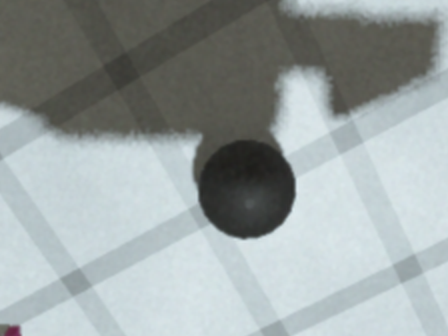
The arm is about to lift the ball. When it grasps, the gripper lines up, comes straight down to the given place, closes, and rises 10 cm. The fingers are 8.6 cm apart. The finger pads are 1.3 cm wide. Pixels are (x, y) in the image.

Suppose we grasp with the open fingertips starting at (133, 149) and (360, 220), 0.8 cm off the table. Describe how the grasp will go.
It's held firmly, and lifts cleanly.
